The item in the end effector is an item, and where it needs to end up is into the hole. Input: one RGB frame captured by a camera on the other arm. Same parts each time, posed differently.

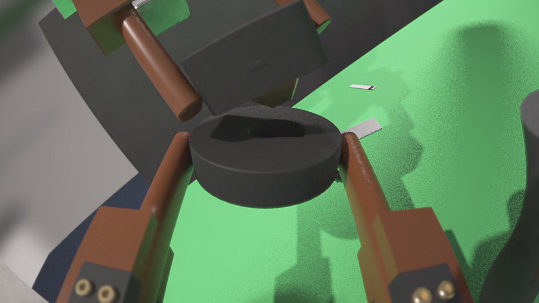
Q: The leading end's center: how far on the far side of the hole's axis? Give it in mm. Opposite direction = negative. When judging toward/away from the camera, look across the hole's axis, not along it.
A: 6.8
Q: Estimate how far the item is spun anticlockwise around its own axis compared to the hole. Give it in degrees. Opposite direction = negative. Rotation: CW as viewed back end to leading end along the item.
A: 2
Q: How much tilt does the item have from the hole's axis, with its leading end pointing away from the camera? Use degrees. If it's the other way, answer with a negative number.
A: 5
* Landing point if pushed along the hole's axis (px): [280, 123]
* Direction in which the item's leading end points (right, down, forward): [0.44, 0.76, 0.49]

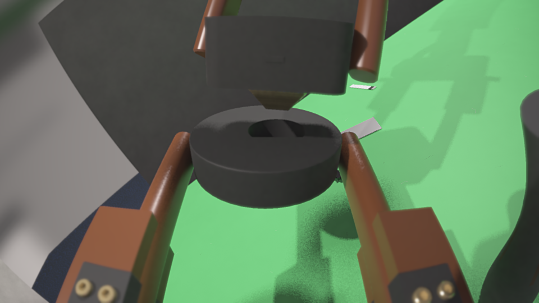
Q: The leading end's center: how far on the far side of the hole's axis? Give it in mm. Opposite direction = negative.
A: -0.1
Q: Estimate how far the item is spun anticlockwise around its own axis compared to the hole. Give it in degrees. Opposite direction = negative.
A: -6
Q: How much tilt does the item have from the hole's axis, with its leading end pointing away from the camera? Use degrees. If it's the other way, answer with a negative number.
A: 1
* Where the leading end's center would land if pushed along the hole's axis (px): [277, 130]
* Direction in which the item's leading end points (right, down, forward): [-0.03, 0.87, 0.50]

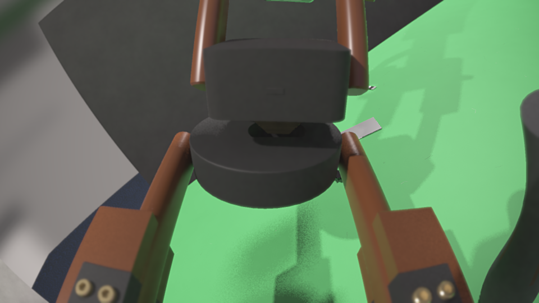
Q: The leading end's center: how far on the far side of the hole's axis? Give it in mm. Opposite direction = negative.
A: -2.2
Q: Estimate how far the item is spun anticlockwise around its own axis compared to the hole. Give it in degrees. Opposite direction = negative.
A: -5
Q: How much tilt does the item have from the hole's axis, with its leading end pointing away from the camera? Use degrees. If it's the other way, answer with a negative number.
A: 0
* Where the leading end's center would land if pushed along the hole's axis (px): [278, 131]
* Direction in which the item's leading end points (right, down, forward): [0.01, 0.87, 0.49]

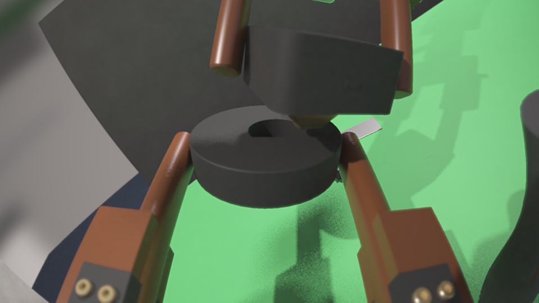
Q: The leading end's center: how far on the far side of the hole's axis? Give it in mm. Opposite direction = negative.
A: -4.7
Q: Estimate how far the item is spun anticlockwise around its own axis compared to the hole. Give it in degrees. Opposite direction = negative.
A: 18
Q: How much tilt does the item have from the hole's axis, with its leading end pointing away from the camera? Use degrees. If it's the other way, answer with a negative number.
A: -1
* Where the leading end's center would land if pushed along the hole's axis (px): [306, 135]
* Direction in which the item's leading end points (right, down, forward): [-0.09, 0.87, 0.48]
